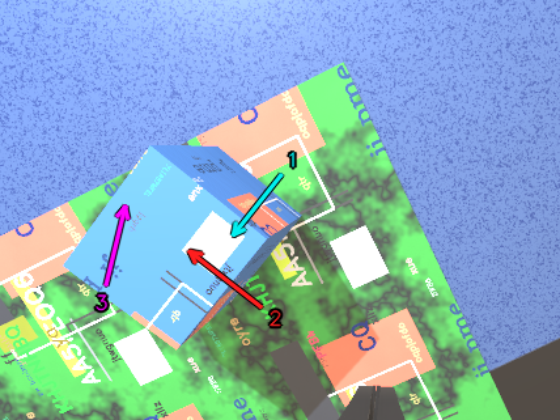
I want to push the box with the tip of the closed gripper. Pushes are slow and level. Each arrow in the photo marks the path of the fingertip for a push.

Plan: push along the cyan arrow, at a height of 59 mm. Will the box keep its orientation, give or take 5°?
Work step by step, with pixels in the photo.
The push goes from [280, 175] to [233, 234].
In the photo, it goes mostly down.
The center of mass is at [198, 237]. Projected to the push's height, it's at [184, 243].
The push's line passes right of the center of mass.
Pushing down, right of the center of mass, turns it clockwise.
Answer: No.
